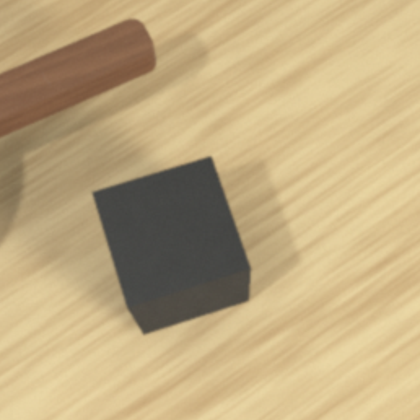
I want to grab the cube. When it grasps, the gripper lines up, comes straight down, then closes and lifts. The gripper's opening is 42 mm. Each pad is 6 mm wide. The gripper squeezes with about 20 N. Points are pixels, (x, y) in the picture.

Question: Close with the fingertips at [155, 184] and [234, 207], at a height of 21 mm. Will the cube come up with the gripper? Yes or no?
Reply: No
